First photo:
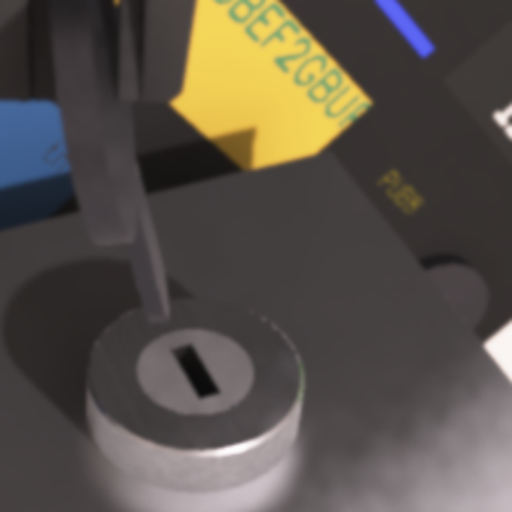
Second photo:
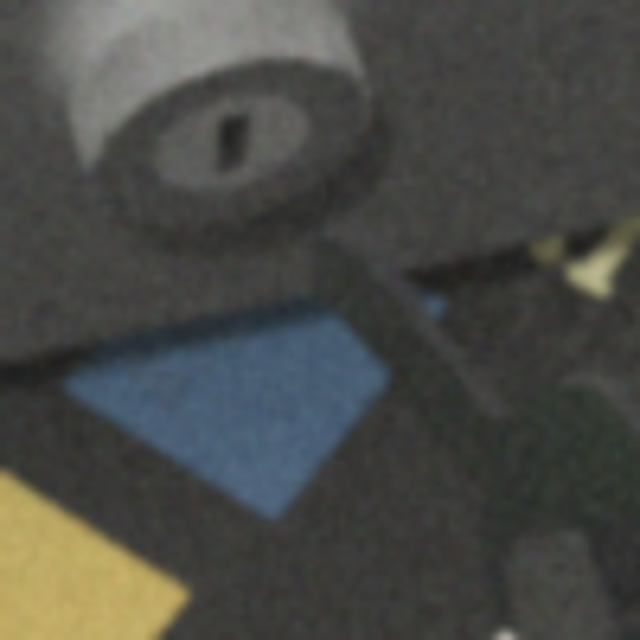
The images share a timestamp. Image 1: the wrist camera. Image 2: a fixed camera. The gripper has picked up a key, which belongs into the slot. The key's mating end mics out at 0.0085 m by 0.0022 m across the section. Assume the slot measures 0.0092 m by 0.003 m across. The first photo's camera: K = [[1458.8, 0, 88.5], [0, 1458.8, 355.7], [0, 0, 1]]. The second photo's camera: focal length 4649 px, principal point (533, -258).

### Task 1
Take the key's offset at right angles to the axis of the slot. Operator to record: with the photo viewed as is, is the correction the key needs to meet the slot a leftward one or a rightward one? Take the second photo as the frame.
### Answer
Leftward
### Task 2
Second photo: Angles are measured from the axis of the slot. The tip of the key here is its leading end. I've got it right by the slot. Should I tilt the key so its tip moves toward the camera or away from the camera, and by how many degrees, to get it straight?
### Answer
Tip toward the camera, 9.8°
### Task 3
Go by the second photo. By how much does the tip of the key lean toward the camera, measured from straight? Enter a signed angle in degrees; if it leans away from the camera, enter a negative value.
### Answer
-9.8°
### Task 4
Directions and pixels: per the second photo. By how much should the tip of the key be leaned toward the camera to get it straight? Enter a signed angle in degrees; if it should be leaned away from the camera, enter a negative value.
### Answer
9.8°
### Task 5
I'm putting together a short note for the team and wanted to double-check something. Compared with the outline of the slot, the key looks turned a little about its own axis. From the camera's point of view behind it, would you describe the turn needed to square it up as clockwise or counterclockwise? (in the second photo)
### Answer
Counterclockwise
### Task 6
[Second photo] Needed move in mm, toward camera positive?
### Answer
1.0 mm
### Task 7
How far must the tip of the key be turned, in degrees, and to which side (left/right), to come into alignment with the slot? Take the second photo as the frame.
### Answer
17.6 degrees, right
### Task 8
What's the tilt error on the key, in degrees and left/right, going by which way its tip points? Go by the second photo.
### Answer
17.6° left
